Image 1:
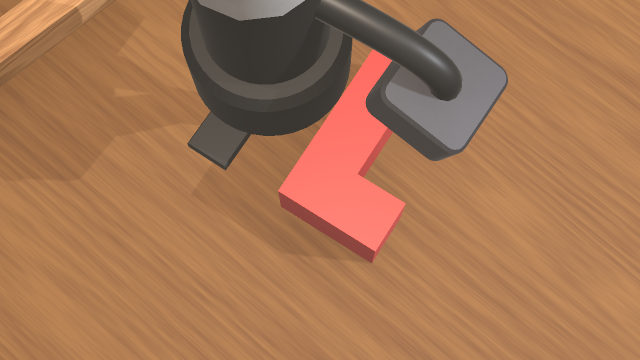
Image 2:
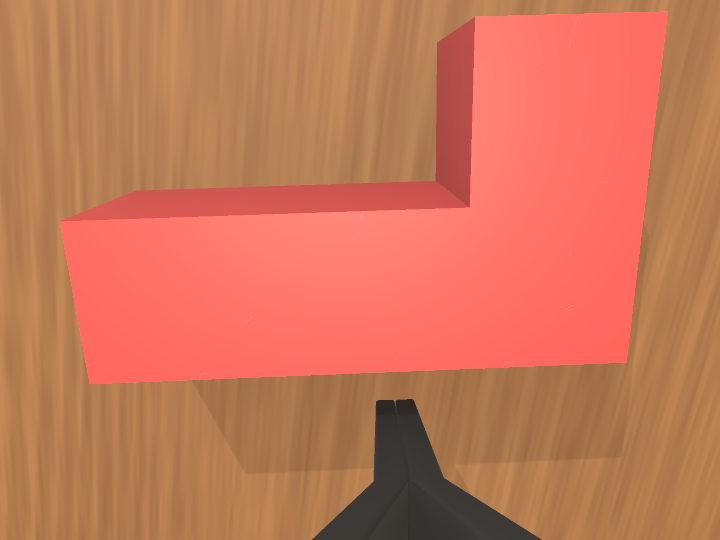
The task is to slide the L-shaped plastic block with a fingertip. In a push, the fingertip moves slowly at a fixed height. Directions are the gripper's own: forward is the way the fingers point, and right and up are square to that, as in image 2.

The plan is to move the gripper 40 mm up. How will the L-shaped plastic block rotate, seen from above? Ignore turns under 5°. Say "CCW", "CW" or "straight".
straight

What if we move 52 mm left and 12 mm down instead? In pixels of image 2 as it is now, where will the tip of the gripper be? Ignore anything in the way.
[168, 497]

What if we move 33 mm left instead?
[248, 449]

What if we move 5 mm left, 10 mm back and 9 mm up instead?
[375, 437]
